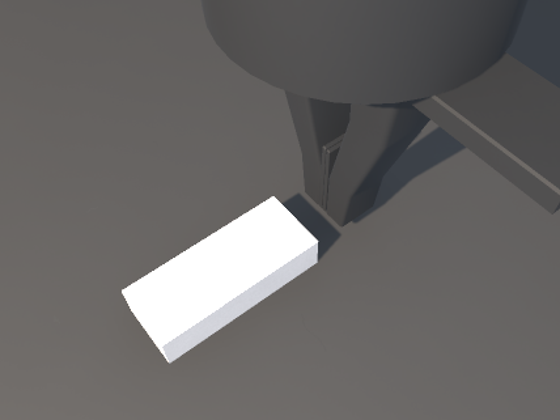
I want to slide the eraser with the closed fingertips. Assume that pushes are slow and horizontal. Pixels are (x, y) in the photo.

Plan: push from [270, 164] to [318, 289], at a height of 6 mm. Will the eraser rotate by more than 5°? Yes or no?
Yes
